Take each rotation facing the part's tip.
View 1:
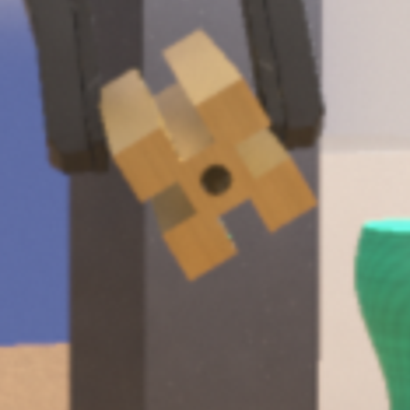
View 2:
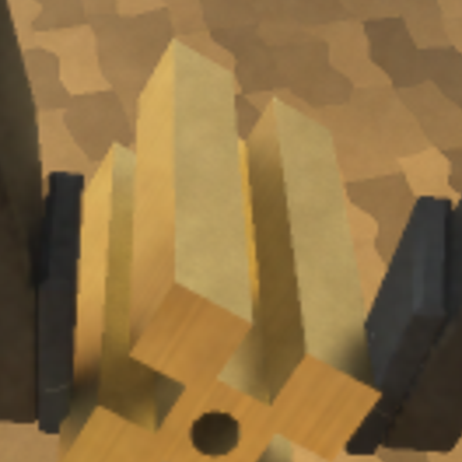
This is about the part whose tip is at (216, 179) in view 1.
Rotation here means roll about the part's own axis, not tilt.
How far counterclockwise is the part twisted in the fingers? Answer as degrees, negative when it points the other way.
25

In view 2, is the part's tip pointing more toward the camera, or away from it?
Away

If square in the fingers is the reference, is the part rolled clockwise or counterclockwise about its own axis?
Counterclockwise
